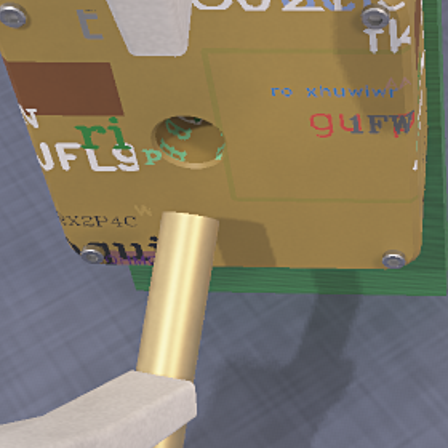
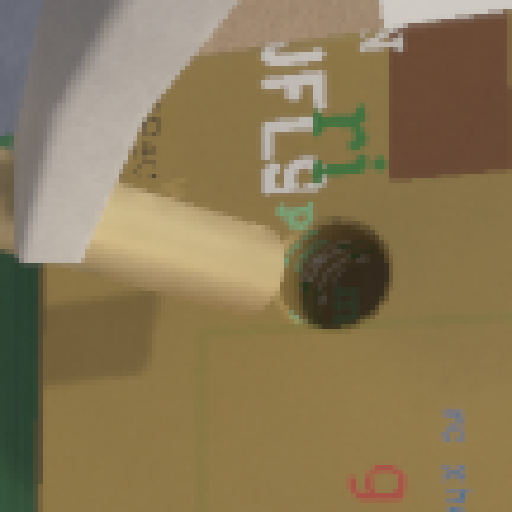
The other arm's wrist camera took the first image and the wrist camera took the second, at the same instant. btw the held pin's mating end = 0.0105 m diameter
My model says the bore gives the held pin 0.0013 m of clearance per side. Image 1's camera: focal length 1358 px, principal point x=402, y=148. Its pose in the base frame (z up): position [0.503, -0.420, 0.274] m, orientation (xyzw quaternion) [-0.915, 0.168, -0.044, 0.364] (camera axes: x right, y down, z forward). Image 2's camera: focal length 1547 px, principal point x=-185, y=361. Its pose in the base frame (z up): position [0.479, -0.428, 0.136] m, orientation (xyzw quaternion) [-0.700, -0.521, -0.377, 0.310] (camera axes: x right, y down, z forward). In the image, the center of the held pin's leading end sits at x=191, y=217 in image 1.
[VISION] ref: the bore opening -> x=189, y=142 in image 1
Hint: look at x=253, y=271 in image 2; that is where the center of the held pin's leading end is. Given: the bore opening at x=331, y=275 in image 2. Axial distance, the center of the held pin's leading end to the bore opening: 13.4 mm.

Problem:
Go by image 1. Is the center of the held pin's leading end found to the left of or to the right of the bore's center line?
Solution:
Right

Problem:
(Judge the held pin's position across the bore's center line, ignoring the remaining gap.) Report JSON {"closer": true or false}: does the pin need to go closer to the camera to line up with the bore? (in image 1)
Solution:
{"closer": true}

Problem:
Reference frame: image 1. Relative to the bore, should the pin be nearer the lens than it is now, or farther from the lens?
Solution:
Nearer

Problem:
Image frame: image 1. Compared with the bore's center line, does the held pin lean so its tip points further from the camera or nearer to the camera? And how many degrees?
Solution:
Nearer, 33°
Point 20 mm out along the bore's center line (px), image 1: x=171, y=225
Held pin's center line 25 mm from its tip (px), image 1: x=168, y=353
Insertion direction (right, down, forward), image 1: [0.05, -0.73, 0.68]
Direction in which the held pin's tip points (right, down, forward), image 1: [0.14, -0.98, 0.17]
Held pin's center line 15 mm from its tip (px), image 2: x=148, y=241
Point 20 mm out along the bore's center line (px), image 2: x=286, y=242
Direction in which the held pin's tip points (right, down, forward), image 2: [0.89, 0.20, 0.40]
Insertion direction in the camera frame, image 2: [0.52, 0.13, 0.84]
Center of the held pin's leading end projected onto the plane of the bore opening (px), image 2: x=284, y=291
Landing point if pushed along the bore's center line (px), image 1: x=202, y=162
